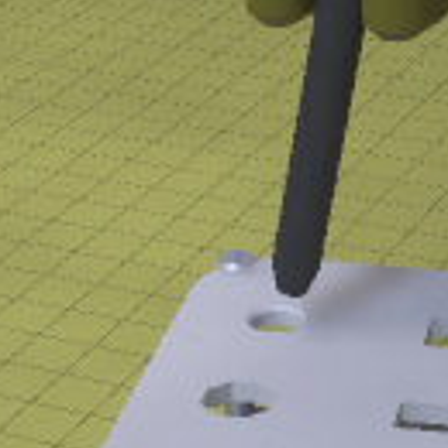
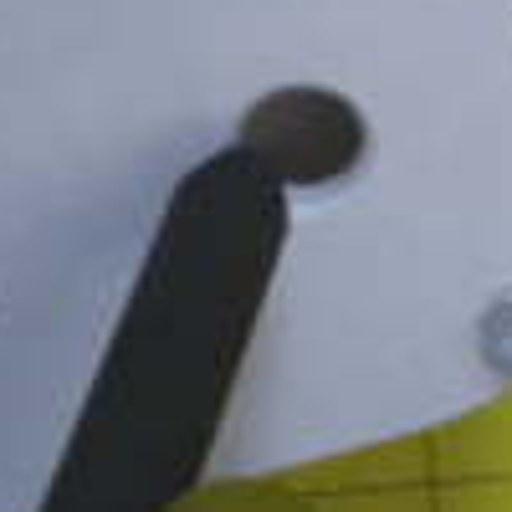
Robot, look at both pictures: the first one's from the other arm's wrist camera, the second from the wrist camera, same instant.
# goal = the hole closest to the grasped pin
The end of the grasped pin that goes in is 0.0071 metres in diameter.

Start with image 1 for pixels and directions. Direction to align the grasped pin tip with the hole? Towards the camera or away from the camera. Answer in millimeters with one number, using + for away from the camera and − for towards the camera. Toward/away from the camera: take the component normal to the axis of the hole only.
2.8
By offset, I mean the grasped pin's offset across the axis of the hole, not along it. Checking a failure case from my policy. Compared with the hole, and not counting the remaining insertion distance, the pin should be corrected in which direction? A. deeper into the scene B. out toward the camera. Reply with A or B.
A
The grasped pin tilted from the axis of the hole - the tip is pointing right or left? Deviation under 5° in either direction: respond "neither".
left
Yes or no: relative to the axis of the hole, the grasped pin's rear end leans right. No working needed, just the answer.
yes
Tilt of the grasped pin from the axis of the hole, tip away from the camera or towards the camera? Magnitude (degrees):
away, 4°
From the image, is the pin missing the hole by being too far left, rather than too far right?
No
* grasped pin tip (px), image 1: [291, 289]
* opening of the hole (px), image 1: [276, 318]
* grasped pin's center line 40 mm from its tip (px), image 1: [337, 35]
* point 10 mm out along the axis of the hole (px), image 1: [275, 257]
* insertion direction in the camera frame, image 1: [0.03, 0.88, 0.48]
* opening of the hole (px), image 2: [301, 152]
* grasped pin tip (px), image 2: [243, 179]
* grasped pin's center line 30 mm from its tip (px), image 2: [135, 456]
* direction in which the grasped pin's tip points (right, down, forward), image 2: [0.23, -0.55, 0.81]
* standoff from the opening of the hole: 6.1 mm
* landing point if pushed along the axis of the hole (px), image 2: [245, 133]
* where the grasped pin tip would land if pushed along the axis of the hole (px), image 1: [291, 326]
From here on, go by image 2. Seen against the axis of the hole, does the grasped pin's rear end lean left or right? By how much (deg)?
left, 10°
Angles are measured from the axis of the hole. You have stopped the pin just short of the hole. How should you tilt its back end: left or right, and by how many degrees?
Right, 10°
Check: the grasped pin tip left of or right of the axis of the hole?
left
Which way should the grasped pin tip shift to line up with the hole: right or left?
right
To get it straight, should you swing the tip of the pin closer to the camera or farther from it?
farther
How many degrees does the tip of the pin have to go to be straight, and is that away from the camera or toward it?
2°, away from the camera
